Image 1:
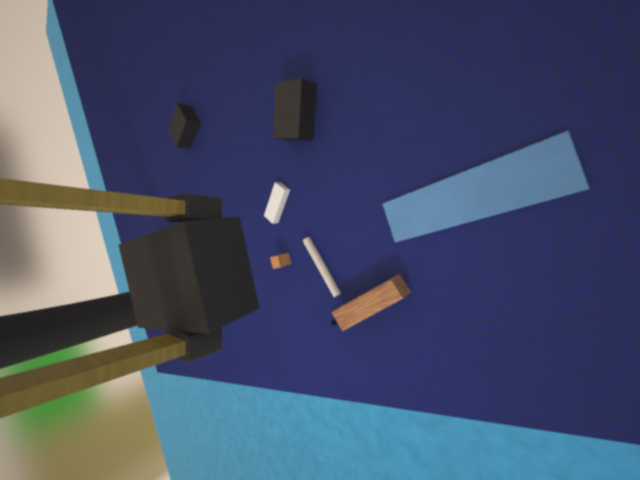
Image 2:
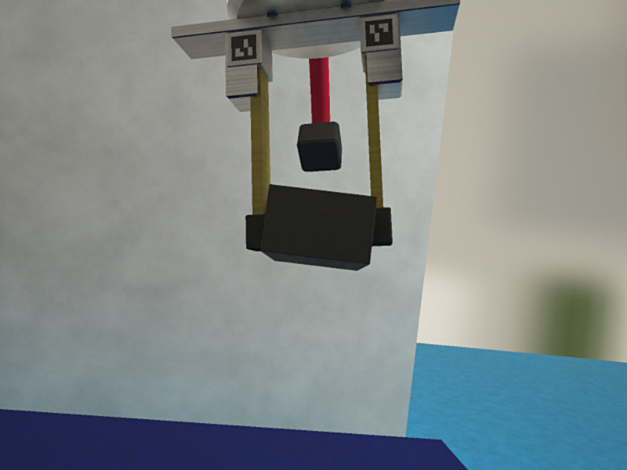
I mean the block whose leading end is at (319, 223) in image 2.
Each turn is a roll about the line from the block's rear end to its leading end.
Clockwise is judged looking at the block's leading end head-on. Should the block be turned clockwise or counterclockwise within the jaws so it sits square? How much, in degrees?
counterclockwise, 9°
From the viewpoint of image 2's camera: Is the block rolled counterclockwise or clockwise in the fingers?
clockwise
